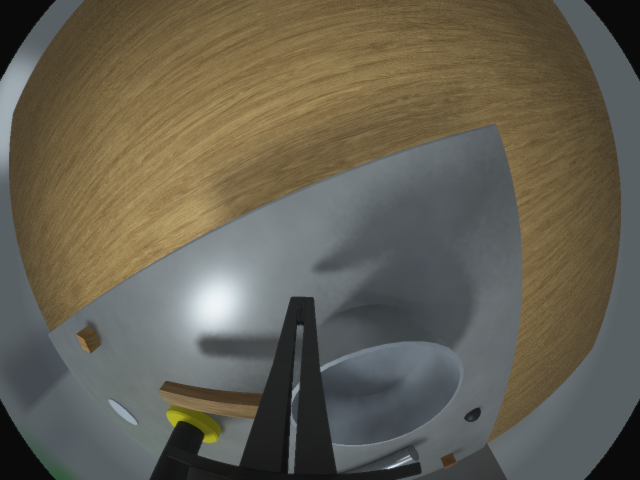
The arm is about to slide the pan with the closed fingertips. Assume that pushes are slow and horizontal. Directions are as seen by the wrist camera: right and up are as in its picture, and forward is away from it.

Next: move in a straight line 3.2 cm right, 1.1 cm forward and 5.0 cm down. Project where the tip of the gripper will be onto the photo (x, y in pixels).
(343, 352)

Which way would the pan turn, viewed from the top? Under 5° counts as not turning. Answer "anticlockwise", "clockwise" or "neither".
neither
